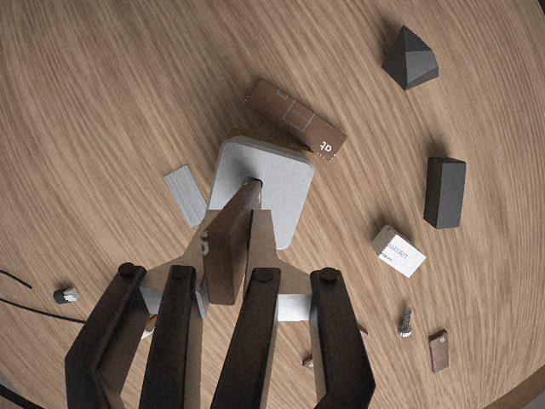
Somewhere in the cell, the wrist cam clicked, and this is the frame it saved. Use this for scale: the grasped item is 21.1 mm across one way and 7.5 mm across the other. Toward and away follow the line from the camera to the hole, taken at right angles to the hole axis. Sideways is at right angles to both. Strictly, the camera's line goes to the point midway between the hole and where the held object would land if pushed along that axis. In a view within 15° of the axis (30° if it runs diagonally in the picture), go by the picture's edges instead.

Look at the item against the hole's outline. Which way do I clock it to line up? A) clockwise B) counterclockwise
A

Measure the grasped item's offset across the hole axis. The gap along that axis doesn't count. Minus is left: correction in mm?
-2.9 mm

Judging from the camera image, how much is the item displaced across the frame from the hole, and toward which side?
2.9 mm toward the right

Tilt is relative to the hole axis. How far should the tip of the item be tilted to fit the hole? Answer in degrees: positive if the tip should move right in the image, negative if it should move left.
-3°

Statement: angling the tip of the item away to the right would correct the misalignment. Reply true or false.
false
